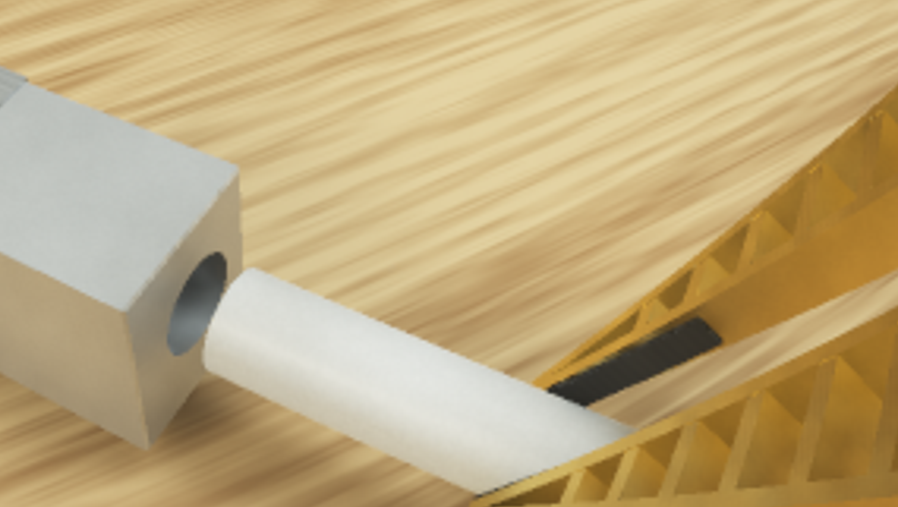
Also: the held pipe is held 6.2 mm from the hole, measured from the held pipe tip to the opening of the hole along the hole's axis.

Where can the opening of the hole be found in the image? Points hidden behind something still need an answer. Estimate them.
x=198, y=304
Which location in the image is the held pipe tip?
x=233, y=319
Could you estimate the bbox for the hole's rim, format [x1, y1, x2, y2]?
[167, 252, 226, 355]
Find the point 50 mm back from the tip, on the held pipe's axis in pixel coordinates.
x=542, y=456
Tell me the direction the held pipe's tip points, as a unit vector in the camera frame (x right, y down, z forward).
[-0.85, -0.34, 0.39]
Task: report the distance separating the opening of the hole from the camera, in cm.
17.2 cm
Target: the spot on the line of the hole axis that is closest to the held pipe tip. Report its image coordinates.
x=233, y=320
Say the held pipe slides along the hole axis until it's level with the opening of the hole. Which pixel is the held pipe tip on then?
x=198, y=304
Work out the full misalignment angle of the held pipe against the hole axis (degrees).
0.2°
